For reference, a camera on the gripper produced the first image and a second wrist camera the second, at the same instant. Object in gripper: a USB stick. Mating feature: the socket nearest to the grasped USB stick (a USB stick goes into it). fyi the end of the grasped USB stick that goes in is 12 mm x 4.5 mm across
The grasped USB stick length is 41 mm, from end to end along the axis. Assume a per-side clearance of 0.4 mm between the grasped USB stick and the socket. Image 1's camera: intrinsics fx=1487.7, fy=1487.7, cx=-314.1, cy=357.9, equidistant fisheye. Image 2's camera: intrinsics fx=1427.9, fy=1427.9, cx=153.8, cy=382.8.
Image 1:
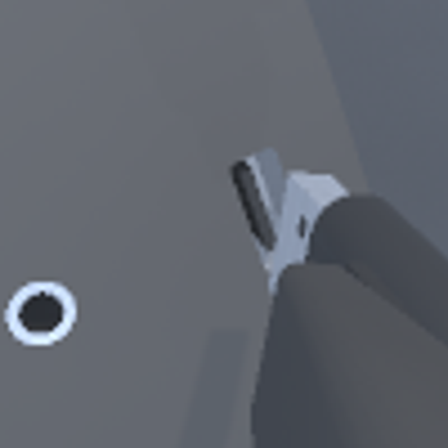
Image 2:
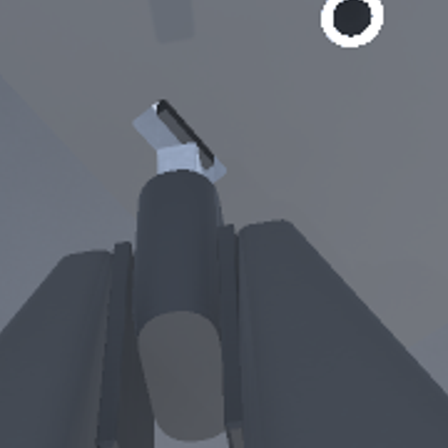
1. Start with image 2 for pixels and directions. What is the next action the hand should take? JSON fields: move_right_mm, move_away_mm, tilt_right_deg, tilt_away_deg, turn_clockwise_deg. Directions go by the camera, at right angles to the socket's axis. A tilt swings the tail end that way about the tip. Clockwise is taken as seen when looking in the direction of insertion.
{"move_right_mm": -0.8, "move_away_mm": -1.3, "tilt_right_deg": 0, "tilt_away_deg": 0, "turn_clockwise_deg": -29}
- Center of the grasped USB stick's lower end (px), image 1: [299, 232]
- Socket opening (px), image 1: [270, 210]
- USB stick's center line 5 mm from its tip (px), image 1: [316, 252]
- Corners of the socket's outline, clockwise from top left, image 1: [228, 166], [274, 145], [310, 251], [265, 272]
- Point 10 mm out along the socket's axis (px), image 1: [303, 247]
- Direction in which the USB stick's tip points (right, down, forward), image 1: [0.03, -0.45, 0.89]
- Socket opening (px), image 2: [180, 147]
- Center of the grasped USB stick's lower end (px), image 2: [186, 190]
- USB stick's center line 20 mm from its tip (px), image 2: [186, 272]
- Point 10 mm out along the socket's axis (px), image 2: [179, 182]
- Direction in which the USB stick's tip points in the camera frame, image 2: [0.02, -0.55, 0.83]
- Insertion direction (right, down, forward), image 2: [0.02, -0.55, 0.83]
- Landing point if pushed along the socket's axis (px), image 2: [186, 157]
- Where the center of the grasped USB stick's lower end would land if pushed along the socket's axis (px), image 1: [267, 196]
